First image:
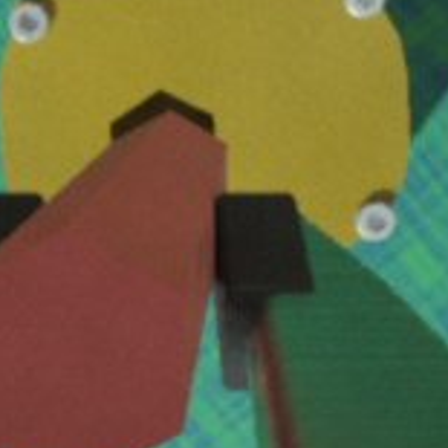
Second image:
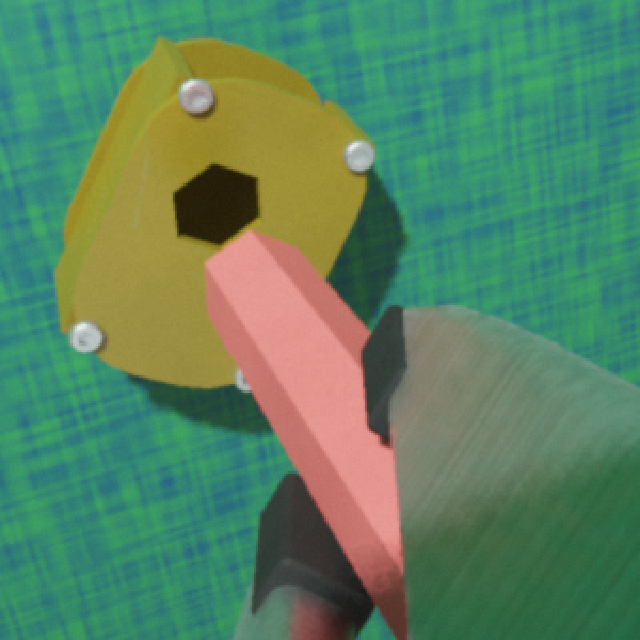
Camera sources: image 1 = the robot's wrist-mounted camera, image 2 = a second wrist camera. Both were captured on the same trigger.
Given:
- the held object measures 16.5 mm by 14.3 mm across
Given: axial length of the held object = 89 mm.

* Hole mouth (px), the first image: (164, 149)
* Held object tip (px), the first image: (169, 176)
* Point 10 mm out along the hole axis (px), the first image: (165, 160)
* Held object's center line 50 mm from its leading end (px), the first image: (129, 248)
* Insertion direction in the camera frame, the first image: [0.00, -0.14, 0.99]
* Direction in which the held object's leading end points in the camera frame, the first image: [0.10, -0.11, 0.99]
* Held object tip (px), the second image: (252, 280)
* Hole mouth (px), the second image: (218, 208)
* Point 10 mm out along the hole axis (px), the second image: (230, 234)
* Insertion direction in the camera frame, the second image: [-0.29, -0.34, 0.89]
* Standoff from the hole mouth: 24.8 mm
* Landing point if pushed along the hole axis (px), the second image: (218, 208)
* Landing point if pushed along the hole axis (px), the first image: (164, 148)
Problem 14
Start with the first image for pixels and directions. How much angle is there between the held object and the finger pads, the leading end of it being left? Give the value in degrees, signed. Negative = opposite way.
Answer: -5.7
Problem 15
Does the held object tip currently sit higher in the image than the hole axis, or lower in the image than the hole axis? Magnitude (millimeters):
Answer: Higher, 0.2 mm
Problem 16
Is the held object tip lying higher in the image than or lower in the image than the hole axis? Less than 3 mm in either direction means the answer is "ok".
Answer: ok
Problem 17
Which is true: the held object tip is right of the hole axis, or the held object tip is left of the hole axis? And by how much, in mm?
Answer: Right, 0.1 mm
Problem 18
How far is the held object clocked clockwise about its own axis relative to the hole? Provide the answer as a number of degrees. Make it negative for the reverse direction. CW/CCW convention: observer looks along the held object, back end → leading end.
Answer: 4.2
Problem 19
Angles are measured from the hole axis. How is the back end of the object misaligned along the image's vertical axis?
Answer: Tilted up
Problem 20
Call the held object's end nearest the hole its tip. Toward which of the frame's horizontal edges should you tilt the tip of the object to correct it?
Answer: Toward the top edge
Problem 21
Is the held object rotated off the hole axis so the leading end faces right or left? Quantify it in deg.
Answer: Right, 5.6 degrees
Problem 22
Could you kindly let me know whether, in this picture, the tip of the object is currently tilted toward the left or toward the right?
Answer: The tip is tilted toward the right.
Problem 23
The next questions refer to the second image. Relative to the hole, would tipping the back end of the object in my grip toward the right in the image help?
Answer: No
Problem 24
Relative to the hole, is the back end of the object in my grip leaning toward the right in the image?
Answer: Yes
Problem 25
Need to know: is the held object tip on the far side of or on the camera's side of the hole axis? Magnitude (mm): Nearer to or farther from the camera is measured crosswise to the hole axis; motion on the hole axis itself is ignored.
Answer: Far side, 0.2 mm
